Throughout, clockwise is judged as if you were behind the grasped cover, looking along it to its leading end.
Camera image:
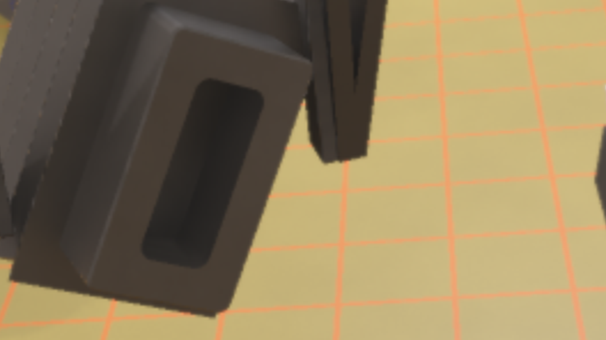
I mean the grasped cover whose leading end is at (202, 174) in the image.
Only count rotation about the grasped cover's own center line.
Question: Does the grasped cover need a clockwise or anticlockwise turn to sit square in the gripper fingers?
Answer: clockwise
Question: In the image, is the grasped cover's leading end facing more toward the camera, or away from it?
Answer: toward
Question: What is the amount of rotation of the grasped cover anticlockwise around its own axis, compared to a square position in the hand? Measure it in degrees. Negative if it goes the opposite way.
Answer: 29.2
